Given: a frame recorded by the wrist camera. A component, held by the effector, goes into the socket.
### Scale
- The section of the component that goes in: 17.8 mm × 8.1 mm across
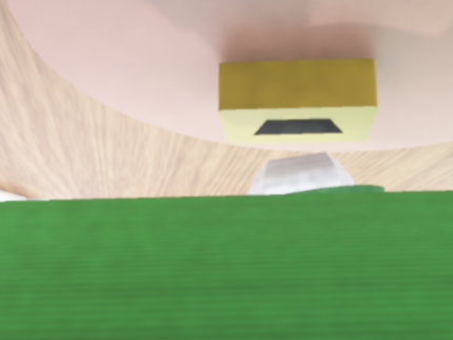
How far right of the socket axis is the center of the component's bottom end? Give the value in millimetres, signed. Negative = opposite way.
-0.4

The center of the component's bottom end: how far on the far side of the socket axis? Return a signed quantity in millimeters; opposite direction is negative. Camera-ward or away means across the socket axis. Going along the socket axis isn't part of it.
-16.5

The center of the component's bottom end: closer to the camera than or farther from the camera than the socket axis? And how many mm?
16.5 mm closer

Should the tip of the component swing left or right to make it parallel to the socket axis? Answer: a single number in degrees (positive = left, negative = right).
-8

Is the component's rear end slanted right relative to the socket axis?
Yes

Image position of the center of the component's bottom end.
(297,161)

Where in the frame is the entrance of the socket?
(298,126)

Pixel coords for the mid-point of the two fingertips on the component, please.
(313,272)

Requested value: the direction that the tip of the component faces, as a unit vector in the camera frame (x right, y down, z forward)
[-0.16, -0.97, 0.17]

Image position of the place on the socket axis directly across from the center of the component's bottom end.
(299,187)

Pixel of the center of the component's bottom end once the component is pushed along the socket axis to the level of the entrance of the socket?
(295,91)
